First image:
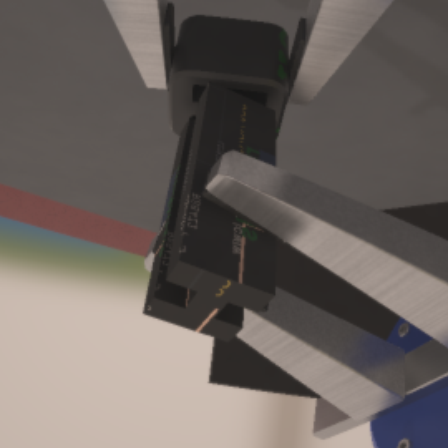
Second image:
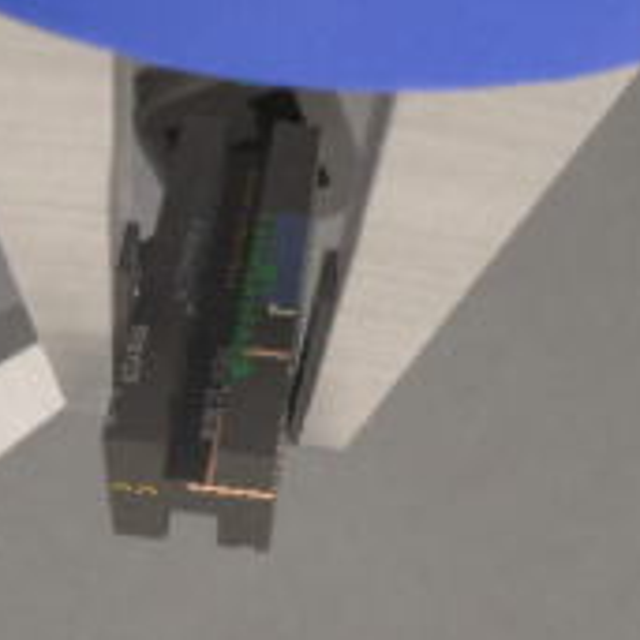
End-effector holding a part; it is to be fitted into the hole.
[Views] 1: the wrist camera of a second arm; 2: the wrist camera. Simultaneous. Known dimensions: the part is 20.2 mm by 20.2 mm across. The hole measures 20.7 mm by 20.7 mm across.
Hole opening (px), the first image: (227, 112)
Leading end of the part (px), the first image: (226, 122)
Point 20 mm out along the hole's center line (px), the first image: (221, 169)
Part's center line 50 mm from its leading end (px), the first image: (211, 256)
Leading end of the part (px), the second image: (252, 170)
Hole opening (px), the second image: (249, 157)
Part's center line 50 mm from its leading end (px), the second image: (205, 416)
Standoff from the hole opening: 3.7 mm
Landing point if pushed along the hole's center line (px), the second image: (248, 157)
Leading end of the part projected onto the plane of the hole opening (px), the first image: (228, 112)
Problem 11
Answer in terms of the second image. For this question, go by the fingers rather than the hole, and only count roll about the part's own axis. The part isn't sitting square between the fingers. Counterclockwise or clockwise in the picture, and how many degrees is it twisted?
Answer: Counterclockwise, 5°
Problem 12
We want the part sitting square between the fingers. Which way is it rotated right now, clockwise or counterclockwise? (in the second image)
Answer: Right now it's rotated counterclockwise, by 5°.
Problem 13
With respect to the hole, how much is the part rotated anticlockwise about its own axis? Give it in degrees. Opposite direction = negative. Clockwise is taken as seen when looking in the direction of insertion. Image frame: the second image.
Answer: -21
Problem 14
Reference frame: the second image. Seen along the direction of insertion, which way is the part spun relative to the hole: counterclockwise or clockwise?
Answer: It's spun clockwise.
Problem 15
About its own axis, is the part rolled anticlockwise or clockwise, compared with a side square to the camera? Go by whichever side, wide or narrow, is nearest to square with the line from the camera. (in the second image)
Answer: Anticlockwise
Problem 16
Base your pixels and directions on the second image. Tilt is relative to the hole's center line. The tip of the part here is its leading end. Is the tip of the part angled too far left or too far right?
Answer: Too far right
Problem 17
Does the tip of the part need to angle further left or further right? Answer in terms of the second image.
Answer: Further left
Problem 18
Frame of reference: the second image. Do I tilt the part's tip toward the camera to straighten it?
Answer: No.
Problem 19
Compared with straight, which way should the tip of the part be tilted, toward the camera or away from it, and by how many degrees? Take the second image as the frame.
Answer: Away from the camera, 2°
